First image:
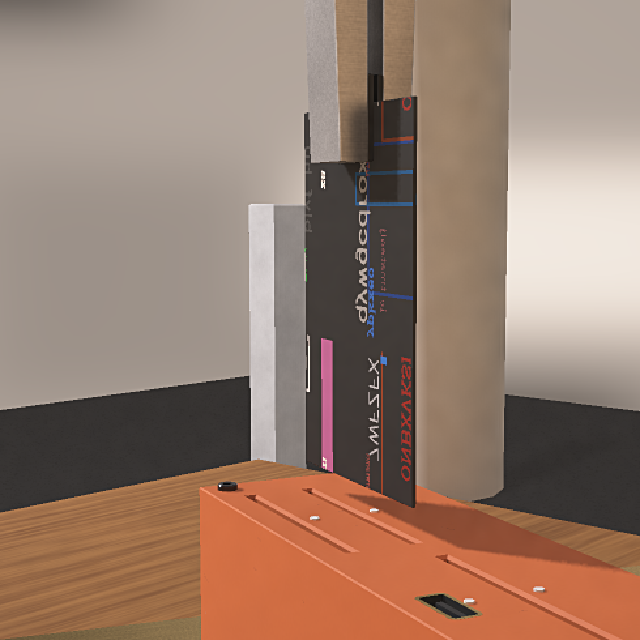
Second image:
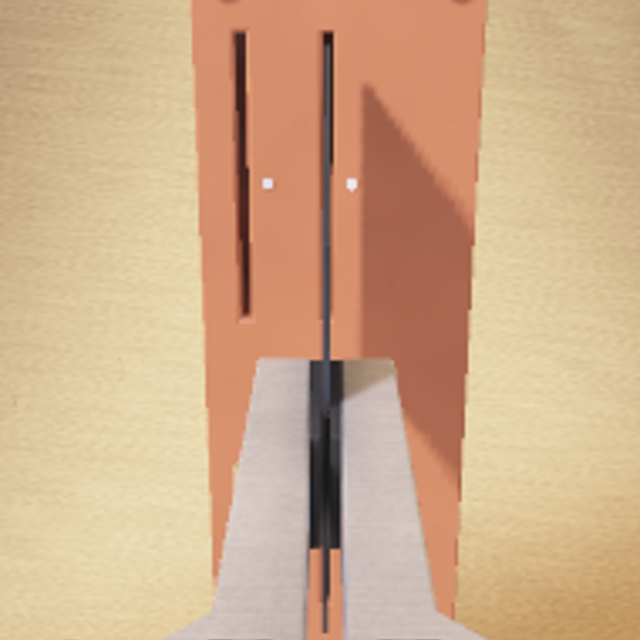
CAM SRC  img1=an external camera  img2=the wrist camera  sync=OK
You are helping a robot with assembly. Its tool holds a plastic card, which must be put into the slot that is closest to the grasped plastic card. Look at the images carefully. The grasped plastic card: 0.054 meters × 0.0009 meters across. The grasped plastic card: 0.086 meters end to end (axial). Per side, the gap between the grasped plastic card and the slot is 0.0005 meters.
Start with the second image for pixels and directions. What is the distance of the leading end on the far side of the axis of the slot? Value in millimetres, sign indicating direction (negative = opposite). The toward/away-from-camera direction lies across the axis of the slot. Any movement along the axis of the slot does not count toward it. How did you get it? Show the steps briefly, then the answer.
The second image: leading end at (327, 195), slot at (327, 183)
The first image: leading end at (356, 482), slot at (357, 513)
Let g be the gap along the axis, d the offset away from the second image's camera, and s the offset to the right in the second image
s ≈ 0.0 mm
In the second image it looks 2.2 mm out along the axis: 0.35 g + 0.94 d = 2.2
In the first image it looks 7.1 mm out along the axis: 0.97 g - 0.22 d + 0.11 s = 7.1
Solving: g = 7.2 mm, d = -0.4 mm
So: -0.4
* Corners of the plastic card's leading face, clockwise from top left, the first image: (308, 462), (312, 461), (412, 506), (408, 507)
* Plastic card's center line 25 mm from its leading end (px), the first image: (356, 375)
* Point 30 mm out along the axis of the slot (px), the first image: (357, 385)
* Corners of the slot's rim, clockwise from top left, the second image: (322, 36), (333, 36), (331, 317), (322, 317)
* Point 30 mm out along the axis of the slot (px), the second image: (327, 248)
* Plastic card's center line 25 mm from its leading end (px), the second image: (327, 251)
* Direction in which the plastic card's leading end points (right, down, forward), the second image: [0.00, -0.42, 0.91]
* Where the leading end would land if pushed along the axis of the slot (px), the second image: (327, 181)
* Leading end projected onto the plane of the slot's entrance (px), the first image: (356, 513)
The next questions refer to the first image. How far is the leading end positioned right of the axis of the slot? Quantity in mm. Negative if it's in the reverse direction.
-0.1
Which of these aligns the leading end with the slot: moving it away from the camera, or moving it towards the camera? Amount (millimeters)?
0.4 mm towards
